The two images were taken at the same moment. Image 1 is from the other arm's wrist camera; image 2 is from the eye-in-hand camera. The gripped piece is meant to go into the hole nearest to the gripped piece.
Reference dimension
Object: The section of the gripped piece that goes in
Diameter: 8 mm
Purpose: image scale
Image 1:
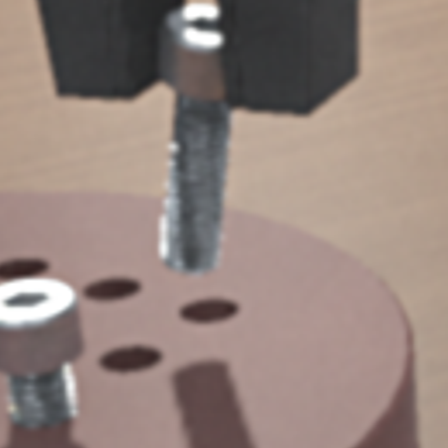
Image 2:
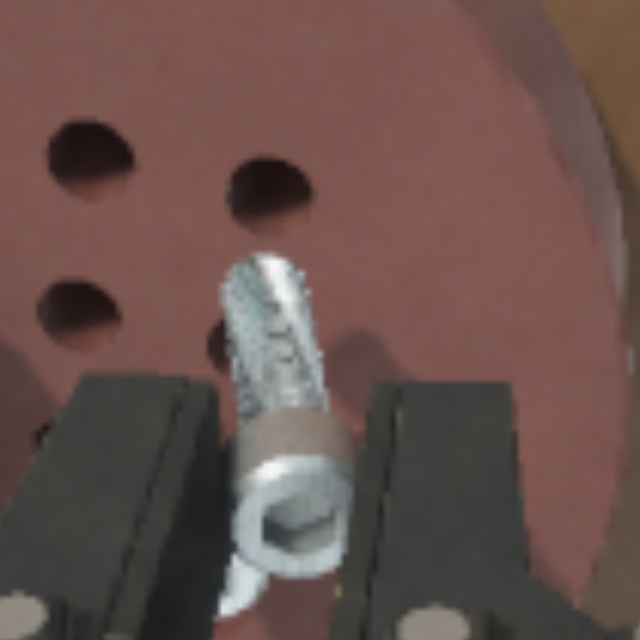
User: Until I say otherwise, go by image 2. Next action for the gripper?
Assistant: Swing the gripped piece's tail end 13° left, pivoting on its leading end. Move the gripped piece 2 mm left and 4 mm closer to the camera. Then guide it straight in.
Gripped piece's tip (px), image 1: (190, 261)
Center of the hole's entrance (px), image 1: (209, 310)
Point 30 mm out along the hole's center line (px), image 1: (186, 105)
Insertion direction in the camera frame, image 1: [0.02, 0.88, 0.47]
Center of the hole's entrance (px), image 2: (270, 198)
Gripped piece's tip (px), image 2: (263, 289)
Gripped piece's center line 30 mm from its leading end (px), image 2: (295, 487)
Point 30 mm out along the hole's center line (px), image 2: (220, 363)
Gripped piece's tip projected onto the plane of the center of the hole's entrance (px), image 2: (277, 241)
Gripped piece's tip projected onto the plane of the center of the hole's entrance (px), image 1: (197, 324)

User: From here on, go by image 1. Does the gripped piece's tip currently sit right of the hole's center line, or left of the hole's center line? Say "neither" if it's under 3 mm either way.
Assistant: neither

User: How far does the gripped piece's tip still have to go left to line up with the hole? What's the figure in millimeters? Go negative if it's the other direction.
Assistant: -2
